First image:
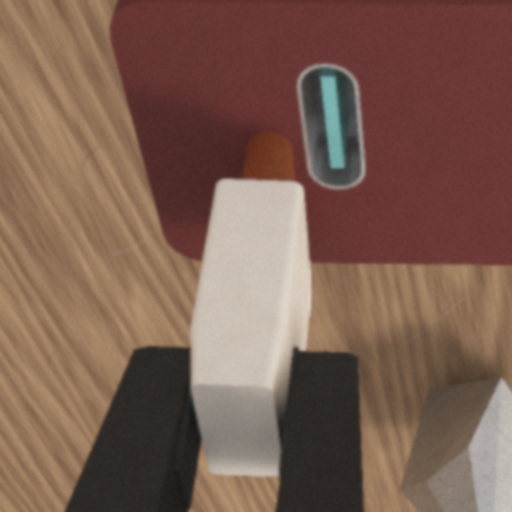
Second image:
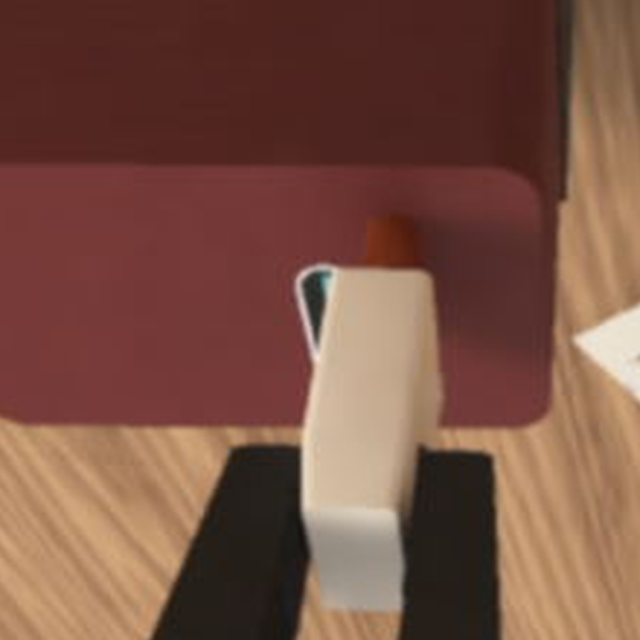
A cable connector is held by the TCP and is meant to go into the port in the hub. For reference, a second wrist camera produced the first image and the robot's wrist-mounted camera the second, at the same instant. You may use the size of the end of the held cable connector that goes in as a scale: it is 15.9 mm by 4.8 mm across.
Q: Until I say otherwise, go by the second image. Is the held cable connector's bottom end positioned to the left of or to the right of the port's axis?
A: right
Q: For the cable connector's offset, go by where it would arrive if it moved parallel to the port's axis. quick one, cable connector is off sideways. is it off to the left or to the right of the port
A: to the right
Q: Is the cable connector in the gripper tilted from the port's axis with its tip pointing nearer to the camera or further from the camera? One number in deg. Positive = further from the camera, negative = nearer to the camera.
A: 0
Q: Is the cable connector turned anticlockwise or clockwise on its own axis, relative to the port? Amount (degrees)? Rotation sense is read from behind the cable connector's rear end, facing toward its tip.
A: clockwise, 2 degrees
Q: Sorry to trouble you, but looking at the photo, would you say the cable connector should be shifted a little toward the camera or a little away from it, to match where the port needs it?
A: away
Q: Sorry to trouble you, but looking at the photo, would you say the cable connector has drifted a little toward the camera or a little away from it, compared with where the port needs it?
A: toward
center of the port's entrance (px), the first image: (332,129)
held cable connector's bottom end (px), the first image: (274,184)
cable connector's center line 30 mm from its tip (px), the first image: (243,405)
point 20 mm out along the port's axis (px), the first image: (316,271)
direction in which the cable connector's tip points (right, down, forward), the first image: [0.01, -0.80, 0.61]
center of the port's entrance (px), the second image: (337,328)
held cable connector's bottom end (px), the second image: (398,272)
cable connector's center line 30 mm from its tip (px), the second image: (362,530)
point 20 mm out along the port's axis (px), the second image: (311,489)
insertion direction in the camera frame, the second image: [0.00, -0.80, 0.61]
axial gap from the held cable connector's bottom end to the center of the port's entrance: 0.2 mm
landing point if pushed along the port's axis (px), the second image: (398,271)
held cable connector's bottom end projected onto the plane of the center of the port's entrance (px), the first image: (274,183)
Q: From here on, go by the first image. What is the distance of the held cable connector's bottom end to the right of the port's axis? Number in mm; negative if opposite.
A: -5.4
